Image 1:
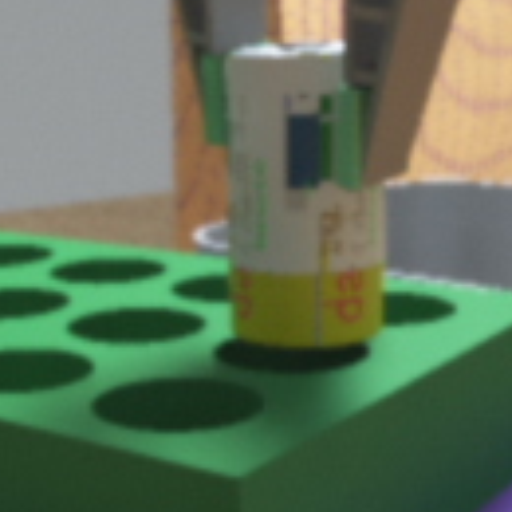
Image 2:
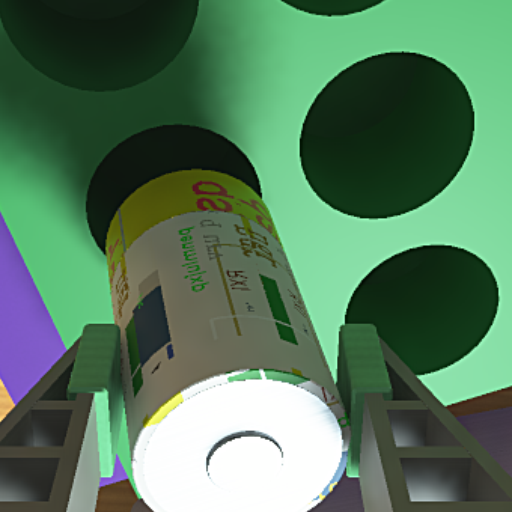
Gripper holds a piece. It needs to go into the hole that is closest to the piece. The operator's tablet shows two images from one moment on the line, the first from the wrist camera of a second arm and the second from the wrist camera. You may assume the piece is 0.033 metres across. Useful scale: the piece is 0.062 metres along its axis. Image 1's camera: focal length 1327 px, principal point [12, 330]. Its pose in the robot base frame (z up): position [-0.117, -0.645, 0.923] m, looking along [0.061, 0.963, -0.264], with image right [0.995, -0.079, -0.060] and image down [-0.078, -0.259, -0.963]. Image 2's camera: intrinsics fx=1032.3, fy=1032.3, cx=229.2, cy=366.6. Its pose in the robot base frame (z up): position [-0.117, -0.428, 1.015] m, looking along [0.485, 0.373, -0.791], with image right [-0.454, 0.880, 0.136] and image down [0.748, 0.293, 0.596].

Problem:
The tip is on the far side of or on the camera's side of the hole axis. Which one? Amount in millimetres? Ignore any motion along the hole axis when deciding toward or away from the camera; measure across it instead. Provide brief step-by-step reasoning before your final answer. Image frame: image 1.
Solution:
Image 1: tip at [305, 329], hole at [290, 350]
Image 2: tip at [191, 246], hole at [174, 207]
Let g be the gap along the axis, d the offset away from image 1's camera, and s the offset to the right in image 1
s ≈ 3.2 mm
In image 1 it looks 4.8 mm out along the axis: 0.96 g + 0.28 d = 4.8
In image 2 it looks 1.6 mm across the axis (right is positive): 0.62 d - 0.79 s = 1.6
Solving: g = 3.1 mm, d = 6.7 mm
Answer: far side, 6.7 mm
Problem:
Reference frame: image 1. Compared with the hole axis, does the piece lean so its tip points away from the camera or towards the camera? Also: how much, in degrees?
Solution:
towards, 1°
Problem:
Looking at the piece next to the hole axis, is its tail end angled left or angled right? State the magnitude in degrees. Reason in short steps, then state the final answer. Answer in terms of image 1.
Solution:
Tip at [305, 329]
50 mm back along its center line: [304, 101]
If it were straight, that would be at [305, 101]
The difference has a component of 0.8 px left
At about 4.83 px/mm, that's 0.8 / 4.83 = 0.2 mm
Its tail end leans asin(0.2 / 50) = 0° that way
Answer: 0°
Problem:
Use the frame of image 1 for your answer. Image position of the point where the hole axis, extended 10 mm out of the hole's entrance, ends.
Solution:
[290, 306]
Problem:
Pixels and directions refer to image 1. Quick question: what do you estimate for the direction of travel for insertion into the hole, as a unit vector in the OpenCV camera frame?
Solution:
[0.06, 0.96, 0.26]
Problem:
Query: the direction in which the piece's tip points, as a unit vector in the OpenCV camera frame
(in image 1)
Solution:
[0.06, 0.97, 0.24]
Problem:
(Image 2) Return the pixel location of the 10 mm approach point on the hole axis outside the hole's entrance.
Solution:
[180, 233]
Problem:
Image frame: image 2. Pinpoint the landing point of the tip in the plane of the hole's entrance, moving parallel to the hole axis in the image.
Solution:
[189, 238]
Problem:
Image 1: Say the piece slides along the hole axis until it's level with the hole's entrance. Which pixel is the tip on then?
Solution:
[305, 341]
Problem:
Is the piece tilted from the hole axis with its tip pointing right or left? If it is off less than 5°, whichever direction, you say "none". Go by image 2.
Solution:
none
